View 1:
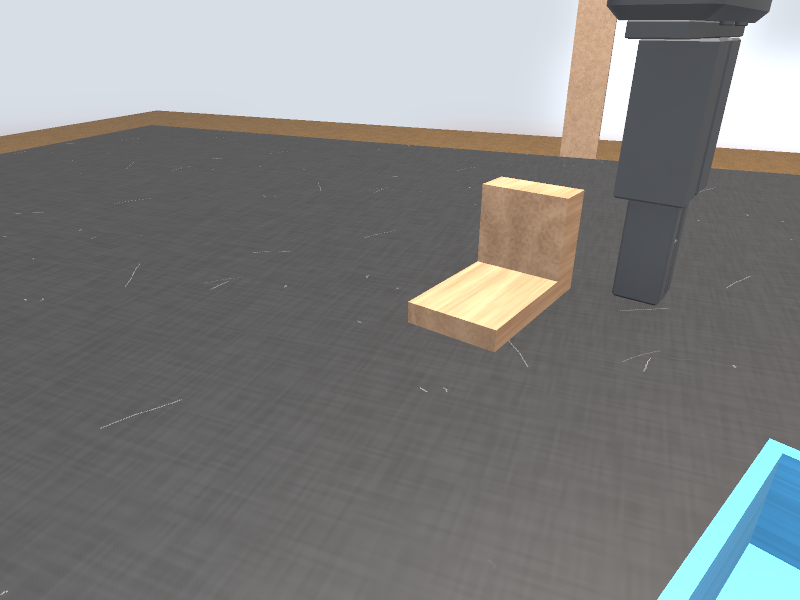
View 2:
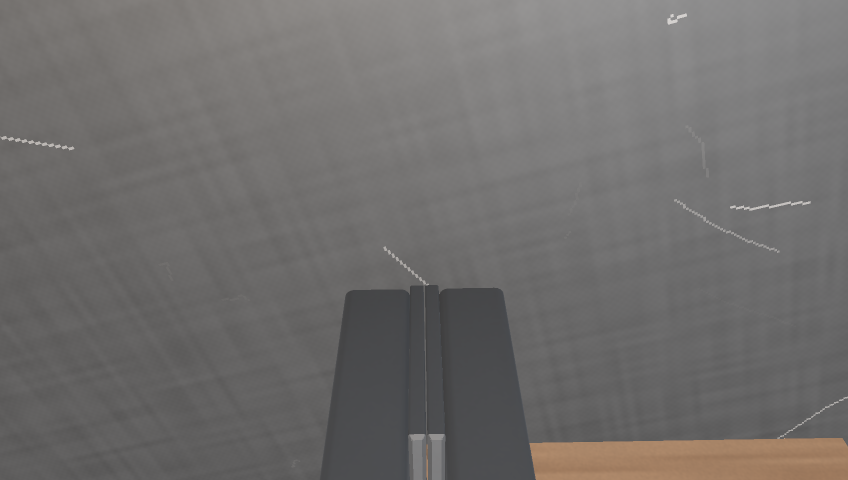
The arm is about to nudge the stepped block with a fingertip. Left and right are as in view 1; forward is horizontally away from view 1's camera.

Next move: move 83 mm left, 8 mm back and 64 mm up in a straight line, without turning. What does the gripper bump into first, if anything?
The stepped block
